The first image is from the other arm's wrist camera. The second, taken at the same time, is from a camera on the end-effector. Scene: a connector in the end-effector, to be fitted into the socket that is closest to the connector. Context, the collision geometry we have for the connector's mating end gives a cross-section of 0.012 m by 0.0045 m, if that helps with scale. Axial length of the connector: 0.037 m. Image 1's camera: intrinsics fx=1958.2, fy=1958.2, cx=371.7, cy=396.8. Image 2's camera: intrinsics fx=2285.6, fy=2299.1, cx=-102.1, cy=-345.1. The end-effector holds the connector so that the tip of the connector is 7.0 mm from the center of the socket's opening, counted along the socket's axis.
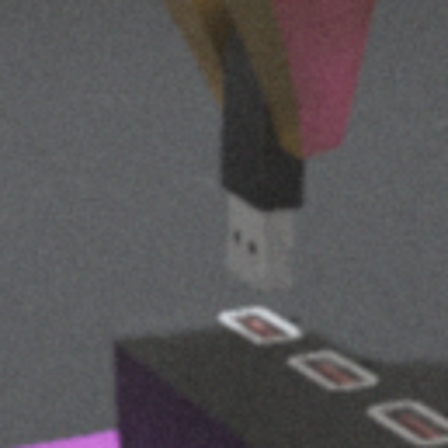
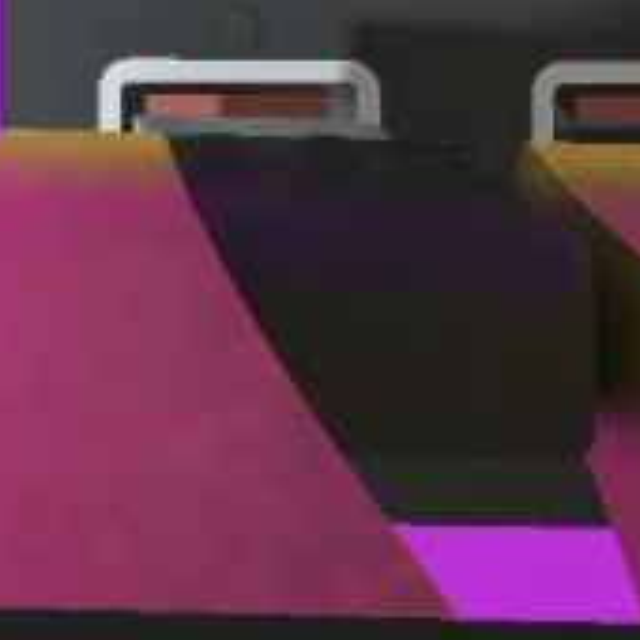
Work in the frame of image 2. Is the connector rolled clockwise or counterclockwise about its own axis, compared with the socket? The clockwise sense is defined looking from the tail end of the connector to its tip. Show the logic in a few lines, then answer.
Across its tip, its midline runs from (132, 159) to (373, 165)
Matched to the socket, that would run from (132, 163) to (373, 162)
So it's rolled about 2° clockwise
Final answer: clockwise
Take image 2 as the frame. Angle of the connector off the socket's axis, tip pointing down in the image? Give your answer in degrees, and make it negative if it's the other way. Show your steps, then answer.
Tip at (253, 162)
30 mm back along its center line: (383, 319)
If it were straight, that would be at (339, 353)
The difference has a component of 34.0 px up in the image
At about 27.51 px/mm, that's 34.0 / 27.51 = 1.2 mm
Its tail end leans asin(1.2 / 30) = 2° that way, so its tip points down in the image
Final answer: 2
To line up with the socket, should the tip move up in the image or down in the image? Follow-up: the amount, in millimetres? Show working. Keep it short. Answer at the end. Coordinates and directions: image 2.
Tip at (253, 162), socket at (239, 128)
Gap along the axis ≈ 7.0 mm
Pushed straight in, it lands at (239, 131)
Its miss has a component of 3.8 px down in the image
Scale that way ≈ 19.08 px/mm
Offset = 3.8 / 19.08 = 0.2 mm
Final answer: 0.2 mm up
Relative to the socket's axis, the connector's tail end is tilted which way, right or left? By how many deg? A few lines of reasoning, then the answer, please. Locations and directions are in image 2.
Tip at (253, 162)
30 mm back along its center line: (383, 319)
If it were straight, that would be at (339, 353)
The difference has a component of 43.9 px right
At about 27.68 px/mm, that's 43.9 / 27.68 = 1.6 mm
Its tail end leans asin(1.6 / 30) = 3° that way, so its tip points left
Final answer: 3° right
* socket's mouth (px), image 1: (260, 325)
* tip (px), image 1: (257, 279)
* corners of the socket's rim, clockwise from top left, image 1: (226, 316), (257, 312), (294, 335), (263, 340)
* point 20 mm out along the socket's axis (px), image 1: (256, 189)
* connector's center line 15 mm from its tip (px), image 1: (261, 176)
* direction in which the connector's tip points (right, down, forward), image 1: [-0.06, 0.93, 0.36]
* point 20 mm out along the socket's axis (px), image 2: (284, 227)
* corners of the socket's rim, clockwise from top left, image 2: (120, 80), (358, 81), (358, 175), (120, 174)
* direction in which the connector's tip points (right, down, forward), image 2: [0.00, 0.03, 1.00]
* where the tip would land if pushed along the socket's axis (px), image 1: (258, 326)
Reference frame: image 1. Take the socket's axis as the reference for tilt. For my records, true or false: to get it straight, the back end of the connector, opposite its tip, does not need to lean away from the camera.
False
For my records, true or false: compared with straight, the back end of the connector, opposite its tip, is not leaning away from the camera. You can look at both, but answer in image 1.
True
